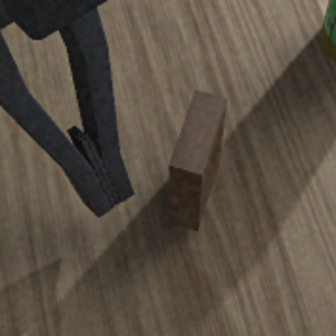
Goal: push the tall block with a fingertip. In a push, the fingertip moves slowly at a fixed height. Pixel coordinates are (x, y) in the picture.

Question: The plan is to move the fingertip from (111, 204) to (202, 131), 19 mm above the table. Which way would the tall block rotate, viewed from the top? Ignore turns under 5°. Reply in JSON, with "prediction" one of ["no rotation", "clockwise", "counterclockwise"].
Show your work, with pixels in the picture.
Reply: In the picture, it goes mostly right.
The center of mass is at (196, 163). Projected to the push's height, it's at (195, 175).
The push's line passes above the center of mass.
Pushing right, above the center of mass, turns it clockwise.
Answer: {"prediction": "clockwise"}
